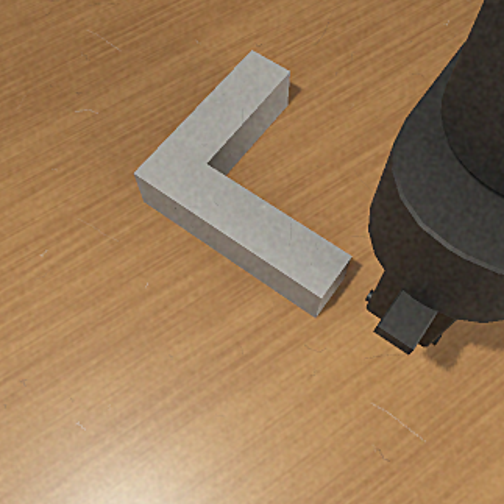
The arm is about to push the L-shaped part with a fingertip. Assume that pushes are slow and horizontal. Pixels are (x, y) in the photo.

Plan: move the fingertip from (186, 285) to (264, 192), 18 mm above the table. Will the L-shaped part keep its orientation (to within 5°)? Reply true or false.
false
